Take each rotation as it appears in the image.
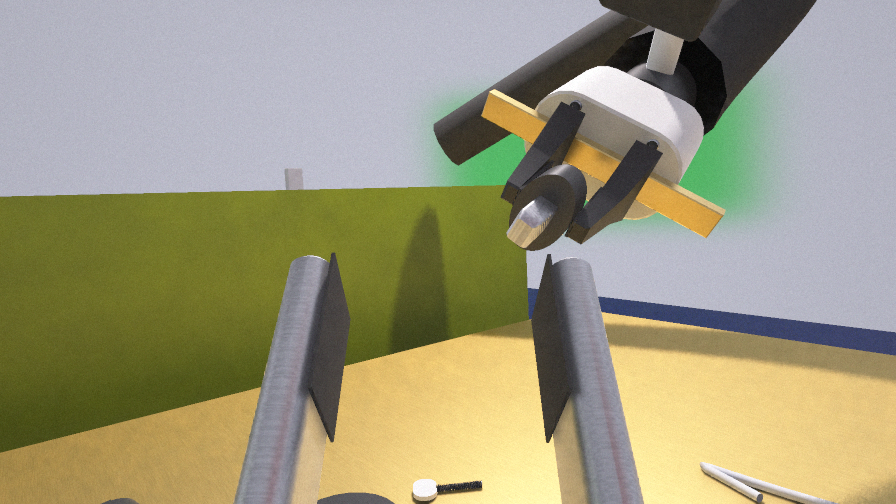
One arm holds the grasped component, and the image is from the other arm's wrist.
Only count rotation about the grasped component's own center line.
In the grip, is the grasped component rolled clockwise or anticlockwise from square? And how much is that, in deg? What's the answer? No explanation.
Clockwise, 6°
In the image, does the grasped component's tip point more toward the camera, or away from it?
Toward
